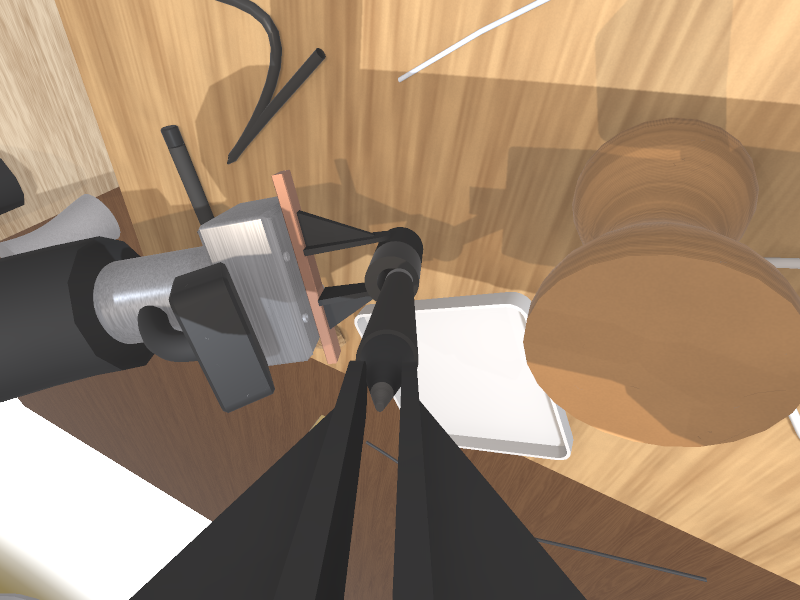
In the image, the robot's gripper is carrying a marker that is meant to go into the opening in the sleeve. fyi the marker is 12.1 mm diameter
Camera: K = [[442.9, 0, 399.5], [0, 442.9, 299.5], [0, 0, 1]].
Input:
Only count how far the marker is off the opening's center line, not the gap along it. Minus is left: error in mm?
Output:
3.3 mm
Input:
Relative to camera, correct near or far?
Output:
Far
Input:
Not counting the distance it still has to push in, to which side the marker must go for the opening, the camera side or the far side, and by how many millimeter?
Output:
To the far side, 5.9 mm.
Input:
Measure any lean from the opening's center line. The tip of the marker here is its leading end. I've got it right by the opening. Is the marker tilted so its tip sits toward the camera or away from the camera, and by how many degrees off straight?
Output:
Tip away from the camera, 15.6°
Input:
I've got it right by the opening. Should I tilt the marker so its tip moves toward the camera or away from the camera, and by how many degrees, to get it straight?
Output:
Tip toward the camera, 15.6°
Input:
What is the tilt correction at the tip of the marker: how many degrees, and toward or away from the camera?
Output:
15.6° toward the camera
